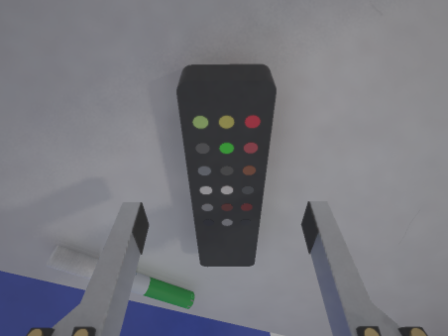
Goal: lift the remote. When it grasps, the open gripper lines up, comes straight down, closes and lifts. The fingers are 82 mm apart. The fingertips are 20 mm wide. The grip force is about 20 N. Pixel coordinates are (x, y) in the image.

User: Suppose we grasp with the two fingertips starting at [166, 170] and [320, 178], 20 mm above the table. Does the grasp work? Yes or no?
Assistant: No
